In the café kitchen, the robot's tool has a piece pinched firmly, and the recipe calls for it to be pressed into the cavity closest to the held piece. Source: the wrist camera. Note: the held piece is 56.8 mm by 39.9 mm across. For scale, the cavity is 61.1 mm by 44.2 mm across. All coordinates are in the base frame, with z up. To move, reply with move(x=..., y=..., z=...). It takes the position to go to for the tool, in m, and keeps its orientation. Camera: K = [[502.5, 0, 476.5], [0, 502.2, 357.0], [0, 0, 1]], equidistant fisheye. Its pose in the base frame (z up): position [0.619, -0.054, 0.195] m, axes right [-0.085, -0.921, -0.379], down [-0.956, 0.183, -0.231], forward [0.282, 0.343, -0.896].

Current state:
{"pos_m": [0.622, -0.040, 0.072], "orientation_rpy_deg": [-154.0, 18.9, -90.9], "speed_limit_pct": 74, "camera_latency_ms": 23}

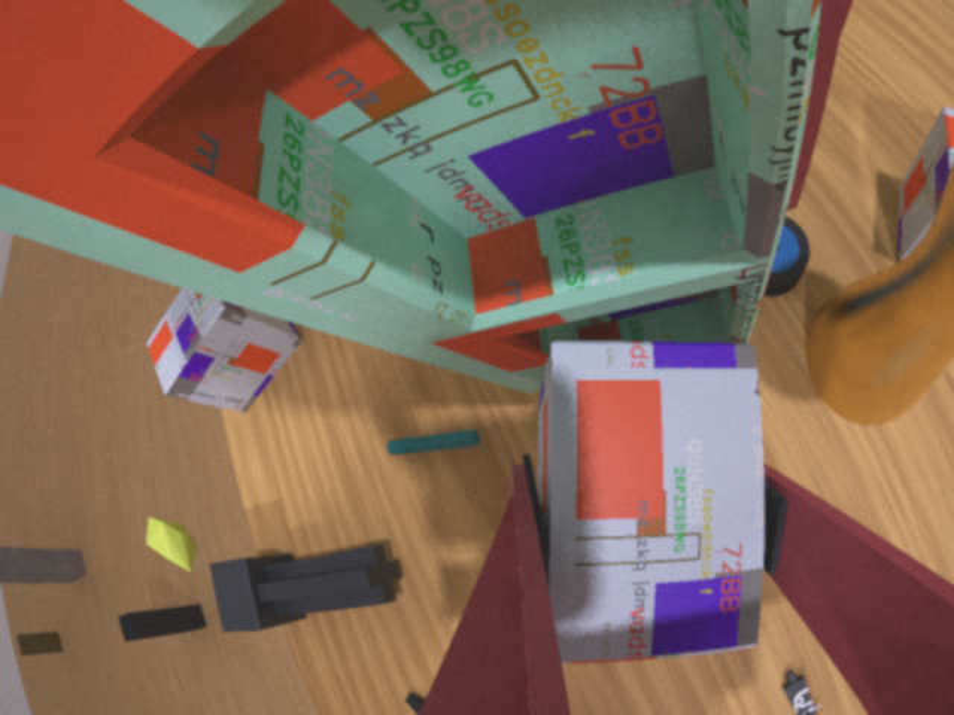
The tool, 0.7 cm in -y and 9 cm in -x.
move(x=0.532, y=-0.047, z=0.072)
